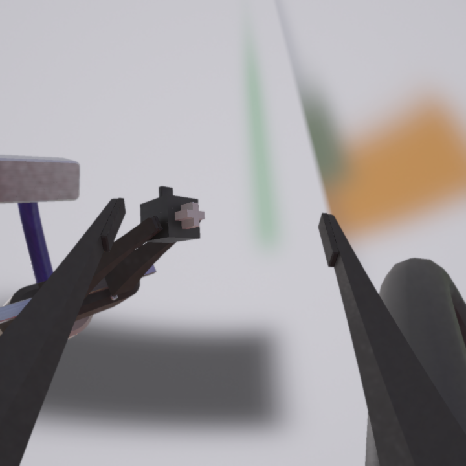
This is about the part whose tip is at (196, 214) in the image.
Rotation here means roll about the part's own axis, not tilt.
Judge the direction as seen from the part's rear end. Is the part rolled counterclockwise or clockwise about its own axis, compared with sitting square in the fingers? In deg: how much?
12.9° counterclockwise

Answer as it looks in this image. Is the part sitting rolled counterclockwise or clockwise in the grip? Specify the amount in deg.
12.9° clockwise

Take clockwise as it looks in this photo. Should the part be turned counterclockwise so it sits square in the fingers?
Yes

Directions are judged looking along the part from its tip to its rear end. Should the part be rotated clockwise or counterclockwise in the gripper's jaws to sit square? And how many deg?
12.9° counterclockwise
